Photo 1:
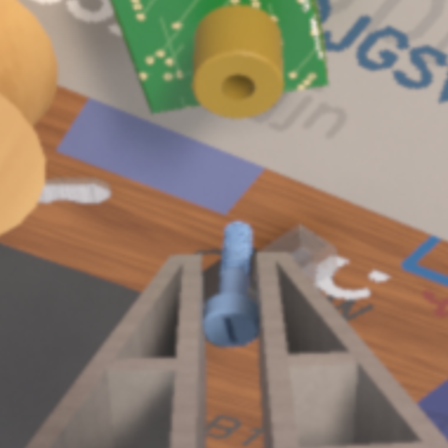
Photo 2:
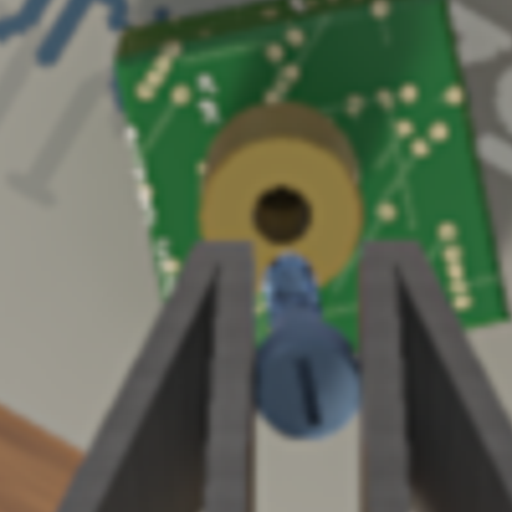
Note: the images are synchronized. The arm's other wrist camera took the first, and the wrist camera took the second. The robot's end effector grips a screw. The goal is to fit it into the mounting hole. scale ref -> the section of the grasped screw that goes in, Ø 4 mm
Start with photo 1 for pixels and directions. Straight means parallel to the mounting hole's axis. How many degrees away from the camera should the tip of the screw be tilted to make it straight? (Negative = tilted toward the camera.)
-6°
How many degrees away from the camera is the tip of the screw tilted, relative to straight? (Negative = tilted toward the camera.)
6°
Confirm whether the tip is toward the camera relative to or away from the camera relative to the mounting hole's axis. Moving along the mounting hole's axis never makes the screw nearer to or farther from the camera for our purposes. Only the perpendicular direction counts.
Away
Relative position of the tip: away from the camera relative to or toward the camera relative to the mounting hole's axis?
Away
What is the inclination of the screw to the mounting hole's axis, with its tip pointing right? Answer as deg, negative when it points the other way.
3
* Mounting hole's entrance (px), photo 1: (238, 87)
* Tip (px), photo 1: (238, 231)
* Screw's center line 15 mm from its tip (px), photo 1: (232, 308)
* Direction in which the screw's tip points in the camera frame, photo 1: [0.07, -0.65, 0.76]
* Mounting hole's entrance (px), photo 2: (282, 215)
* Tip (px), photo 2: (288, 277)
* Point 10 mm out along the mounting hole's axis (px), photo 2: (283, 249)
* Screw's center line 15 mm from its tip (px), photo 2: (304, 366)
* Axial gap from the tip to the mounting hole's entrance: 27 mm
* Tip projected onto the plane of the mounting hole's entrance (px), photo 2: (283, 180)
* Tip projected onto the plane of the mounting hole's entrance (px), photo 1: (237, 102)
